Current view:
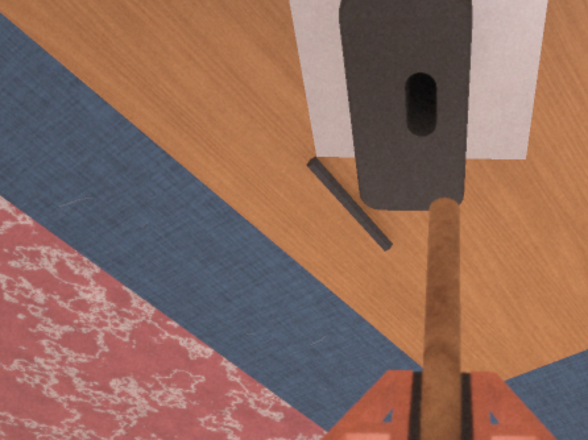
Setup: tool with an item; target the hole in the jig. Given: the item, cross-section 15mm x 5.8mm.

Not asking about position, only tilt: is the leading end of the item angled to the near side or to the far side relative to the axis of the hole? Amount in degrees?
0°
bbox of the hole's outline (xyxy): [404, 72, 436, 136]
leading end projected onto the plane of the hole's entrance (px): (446, 85)
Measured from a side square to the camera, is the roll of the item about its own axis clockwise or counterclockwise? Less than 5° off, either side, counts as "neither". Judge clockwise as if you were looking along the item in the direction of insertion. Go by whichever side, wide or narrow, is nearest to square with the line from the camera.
neither
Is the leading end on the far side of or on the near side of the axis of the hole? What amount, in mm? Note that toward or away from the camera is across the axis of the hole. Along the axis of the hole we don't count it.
near side, 6 mm
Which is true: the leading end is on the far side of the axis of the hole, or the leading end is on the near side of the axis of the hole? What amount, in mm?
near side, 6 mm
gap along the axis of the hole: 53 mm
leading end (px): (444, 229)
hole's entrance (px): (421, 105)
